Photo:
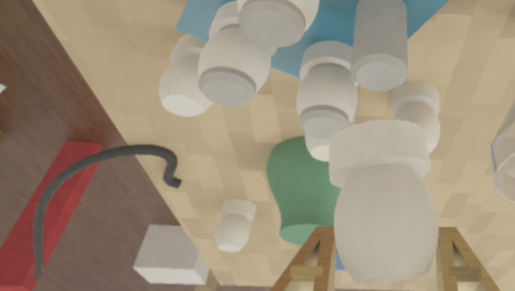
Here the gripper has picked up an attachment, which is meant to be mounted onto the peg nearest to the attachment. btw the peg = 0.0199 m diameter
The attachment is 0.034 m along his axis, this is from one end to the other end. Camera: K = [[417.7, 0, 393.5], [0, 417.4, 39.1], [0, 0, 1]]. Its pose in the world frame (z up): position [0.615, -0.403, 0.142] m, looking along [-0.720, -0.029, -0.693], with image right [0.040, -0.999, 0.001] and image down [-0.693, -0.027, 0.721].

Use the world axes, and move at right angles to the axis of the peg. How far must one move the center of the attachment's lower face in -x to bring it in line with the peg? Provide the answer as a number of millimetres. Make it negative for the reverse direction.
9.9
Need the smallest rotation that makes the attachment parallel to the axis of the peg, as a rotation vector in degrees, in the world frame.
[-8, 9, 0]
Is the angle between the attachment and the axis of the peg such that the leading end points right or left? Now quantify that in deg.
Left, 8 deg
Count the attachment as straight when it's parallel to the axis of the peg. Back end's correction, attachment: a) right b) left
b
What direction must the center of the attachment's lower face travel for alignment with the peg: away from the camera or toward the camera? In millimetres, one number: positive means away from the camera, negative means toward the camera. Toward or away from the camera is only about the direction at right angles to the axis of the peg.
9.9
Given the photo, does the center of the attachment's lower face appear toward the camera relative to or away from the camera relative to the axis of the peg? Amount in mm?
Toward, 9.9 mm
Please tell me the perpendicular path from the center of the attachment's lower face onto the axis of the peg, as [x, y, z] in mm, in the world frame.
[-9.9, 0.0, 0.0]
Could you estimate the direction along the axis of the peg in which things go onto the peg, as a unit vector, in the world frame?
[0.00, 0.00, -1.00]
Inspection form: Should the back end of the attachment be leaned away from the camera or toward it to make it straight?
The back end should be leaned 9° toward the camera.
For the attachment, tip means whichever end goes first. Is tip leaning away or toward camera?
toward
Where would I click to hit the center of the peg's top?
(379, 77)
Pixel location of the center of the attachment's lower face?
(377, 139)
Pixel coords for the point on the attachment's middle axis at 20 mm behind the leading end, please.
(385, 215)
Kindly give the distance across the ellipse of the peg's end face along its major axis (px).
46 px
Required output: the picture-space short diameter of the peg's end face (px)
29 px
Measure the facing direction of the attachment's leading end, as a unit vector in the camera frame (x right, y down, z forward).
[-0.13, -0.81, 0.57]
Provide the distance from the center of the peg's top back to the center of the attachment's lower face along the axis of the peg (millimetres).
29.7 mm
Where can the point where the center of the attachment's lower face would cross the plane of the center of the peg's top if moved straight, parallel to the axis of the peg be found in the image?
(379, 58)
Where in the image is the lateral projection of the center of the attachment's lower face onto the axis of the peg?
(376, 156)
